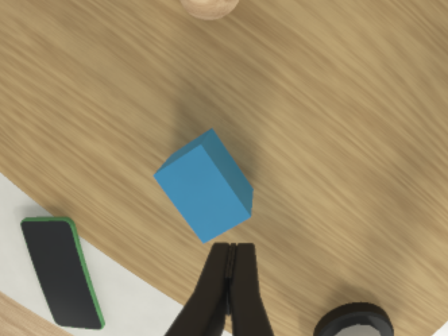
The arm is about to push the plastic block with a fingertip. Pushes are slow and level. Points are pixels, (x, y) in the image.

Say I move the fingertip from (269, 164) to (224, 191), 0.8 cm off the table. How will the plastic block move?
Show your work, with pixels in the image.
In the image, it goes mostly left.
The center of mass is at (207, 183). Projected to the push's height, it's at (211, 174).
The push's line passes below the center of mass.
Pushing left, below the center of mass, turns it clockwise.
Answer: It slides, and turns clockwise by about 40° (seen from above).
